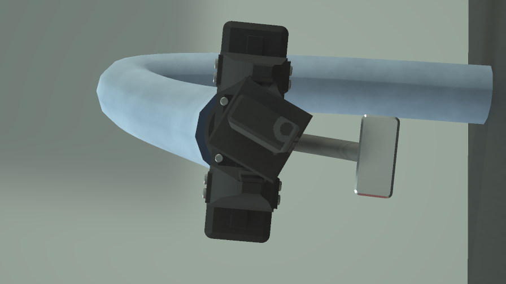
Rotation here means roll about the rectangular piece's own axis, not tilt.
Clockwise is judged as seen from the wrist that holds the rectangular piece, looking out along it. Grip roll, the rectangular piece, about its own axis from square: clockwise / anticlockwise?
Anticlockwise
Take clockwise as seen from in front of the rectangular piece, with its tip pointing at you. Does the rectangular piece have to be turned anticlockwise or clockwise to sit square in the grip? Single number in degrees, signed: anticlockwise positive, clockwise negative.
25
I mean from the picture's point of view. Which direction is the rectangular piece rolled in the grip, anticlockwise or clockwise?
Clockwise
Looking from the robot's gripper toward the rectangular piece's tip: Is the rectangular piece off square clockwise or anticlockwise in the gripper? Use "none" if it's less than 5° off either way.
Anticlockwise
